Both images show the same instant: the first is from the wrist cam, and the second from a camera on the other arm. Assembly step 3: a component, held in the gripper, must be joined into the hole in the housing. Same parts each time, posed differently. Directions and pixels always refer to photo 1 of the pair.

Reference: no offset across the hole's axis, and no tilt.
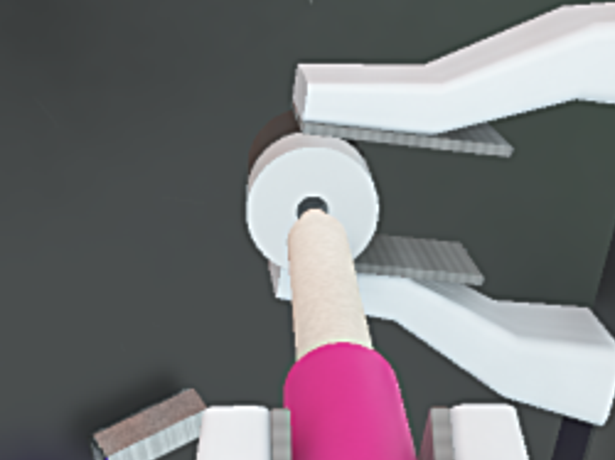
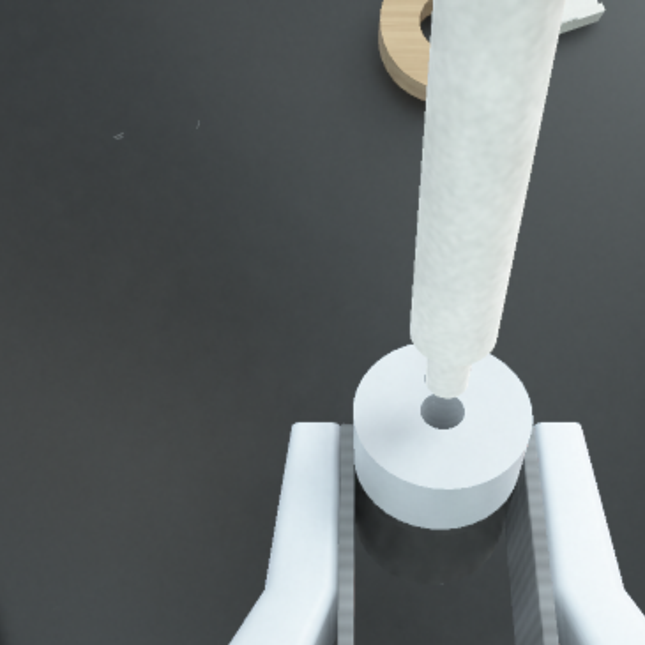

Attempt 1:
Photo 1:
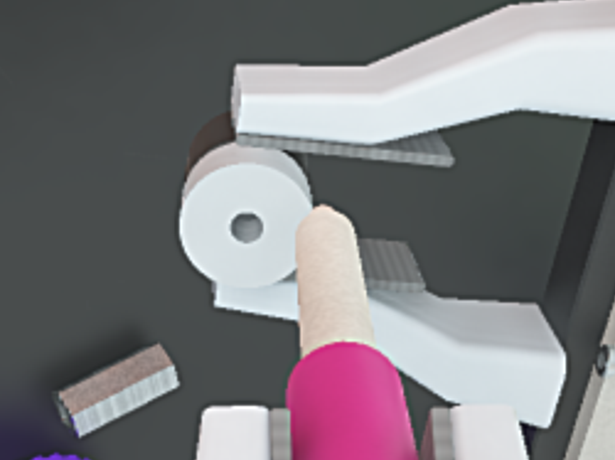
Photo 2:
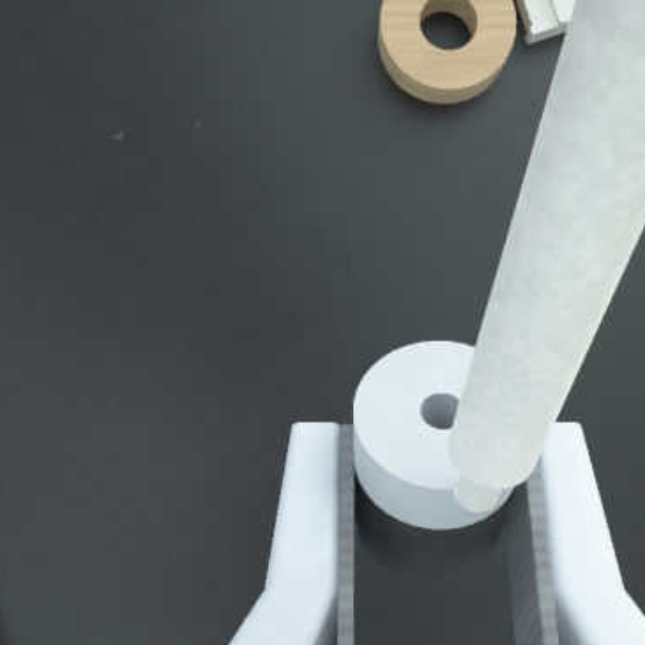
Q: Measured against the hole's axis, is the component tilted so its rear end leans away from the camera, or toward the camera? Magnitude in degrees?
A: toward, 5°
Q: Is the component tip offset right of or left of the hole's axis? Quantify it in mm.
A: right, 10.1 mm
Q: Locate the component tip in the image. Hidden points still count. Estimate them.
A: (322, 220)
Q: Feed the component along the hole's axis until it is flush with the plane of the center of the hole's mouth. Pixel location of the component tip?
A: (322, 218)
